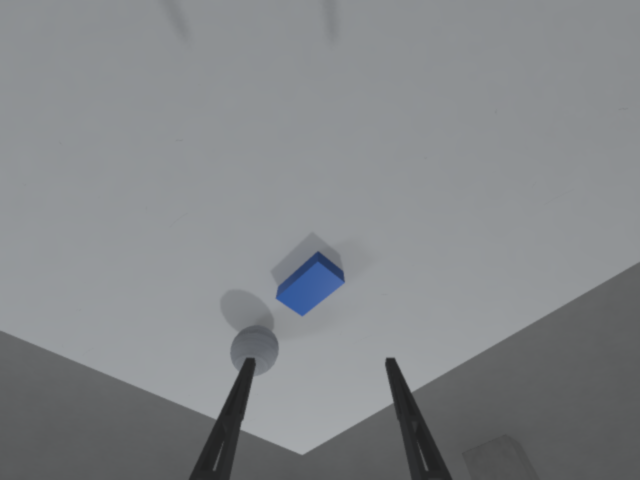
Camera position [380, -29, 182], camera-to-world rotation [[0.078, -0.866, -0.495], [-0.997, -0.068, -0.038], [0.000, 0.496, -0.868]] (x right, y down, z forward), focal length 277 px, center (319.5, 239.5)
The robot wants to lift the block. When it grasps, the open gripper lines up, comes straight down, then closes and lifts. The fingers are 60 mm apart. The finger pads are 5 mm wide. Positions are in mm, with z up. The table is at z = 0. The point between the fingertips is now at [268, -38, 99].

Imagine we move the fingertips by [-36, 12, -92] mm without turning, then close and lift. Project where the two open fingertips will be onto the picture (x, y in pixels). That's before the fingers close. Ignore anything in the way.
[265, 289] and [338, 289]

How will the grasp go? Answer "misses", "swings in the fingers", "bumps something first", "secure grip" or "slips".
secure grip

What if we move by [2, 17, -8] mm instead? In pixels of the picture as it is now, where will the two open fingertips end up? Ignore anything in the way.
[223, 342] and [348, 342]

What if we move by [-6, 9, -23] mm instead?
[248, 330] and [358, 330]
